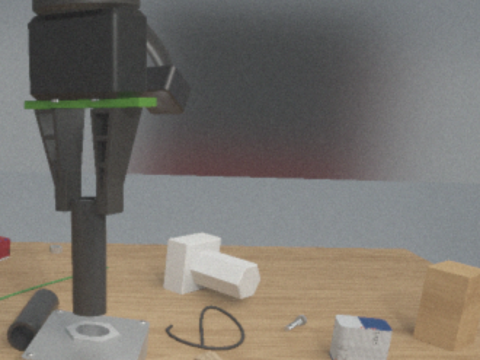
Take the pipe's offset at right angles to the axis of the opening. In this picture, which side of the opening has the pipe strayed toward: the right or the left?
It has strayed toward the left.
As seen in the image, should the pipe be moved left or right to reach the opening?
Right
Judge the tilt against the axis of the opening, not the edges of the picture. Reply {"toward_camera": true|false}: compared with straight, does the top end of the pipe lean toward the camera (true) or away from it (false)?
{"toward_camera": false}
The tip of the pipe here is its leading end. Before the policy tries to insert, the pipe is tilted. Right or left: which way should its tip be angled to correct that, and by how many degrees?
Left, 5 degrees
